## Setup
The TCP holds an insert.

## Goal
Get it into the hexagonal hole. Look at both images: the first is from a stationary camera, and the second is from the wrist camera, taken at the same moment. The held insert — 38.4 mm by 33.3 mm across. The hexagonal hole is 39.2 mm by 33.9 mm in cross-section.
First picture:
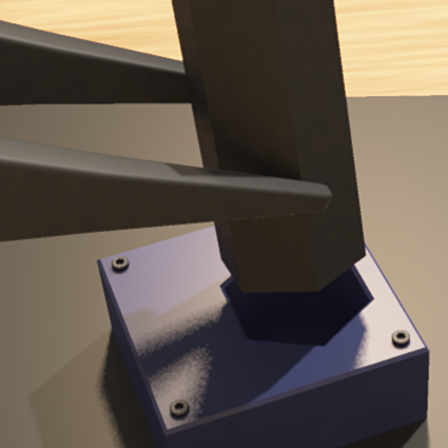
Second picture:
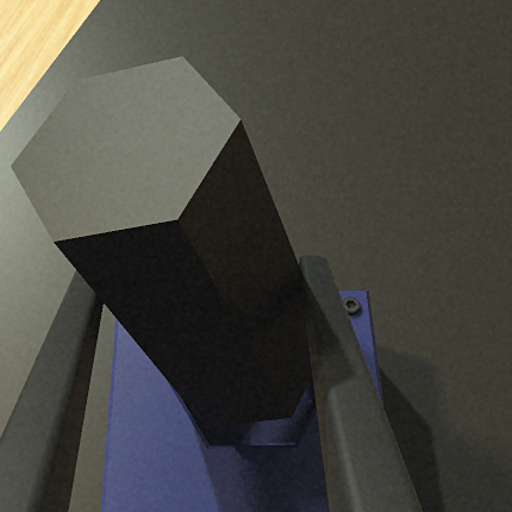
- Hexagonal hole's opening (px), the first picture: (296, 292)
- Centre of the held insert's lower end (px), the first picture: (292, 257)
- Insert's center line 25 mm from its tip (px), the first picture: (278, 170)
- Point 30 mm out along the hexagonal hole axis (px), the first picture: (290, 208)
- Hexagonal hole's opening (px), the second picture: (250, 375)
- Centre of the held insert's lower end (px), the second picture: (246, 353)
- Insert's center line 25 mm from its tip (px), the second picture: (215, 301)
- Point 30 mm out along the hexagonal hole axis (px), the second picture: (253, 315)
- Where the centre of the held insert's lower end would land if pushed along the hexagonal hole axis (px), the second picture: (245, 375)
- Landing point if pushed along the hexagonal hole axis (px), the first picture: (294, 289)
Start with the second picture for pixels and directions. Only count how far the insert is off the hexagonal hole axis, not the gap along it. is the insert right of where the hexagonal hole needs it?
no
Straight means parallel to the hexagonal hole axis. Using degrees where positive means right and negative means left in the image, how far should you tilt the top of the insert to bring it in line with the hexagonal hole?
15.8°
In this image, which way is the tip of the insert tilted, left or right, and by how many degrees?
Right, 15.8 degrees
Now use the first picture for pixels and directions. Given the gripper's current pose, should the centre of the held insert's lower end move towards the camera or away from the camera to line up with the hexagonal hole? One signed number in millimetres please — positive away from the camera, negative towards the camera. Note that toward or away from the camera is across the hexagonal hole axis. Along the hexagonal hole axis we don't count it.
-1.1
